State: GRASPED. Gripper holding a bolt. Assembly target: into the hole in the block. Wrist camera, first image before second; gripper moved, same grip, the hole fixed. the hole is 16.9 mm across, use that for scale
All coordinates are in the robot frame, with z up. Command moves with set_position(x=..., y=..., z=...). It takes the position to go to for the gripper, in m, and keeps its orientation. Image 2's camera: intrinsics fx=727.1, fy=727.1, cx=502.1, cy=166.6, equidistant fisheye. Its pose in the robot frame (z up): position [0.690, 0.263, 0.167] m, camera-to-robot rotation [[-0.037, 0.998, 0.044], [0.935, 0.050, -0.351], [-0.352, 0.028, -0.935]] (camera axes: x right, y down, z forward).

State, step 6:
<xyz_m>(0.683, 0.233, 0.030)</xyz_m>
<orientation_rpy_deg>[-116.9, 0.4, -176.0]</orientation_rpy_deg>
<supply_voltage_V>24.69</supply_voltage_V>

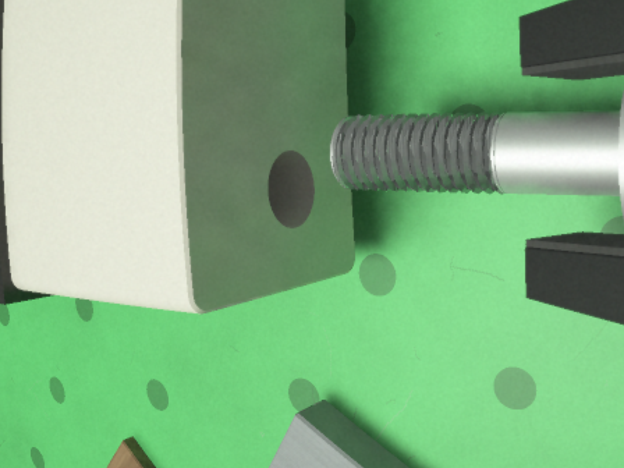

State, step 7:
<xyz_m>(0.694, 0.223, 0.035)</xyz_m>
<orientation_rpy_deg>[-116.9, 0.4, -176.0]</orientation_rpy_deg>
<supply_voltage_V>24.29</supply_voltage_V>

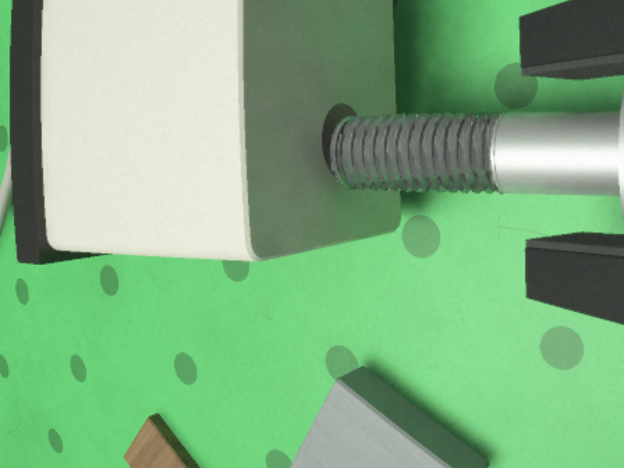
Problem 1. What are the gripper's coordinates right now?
(0.694, 0.223, 0.035)

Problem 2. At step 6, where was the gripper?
(0.683, 0.233, 0.030)

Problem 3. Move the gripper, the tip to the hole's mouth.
set_position(x=0.692, y=0.220, z=0.033)
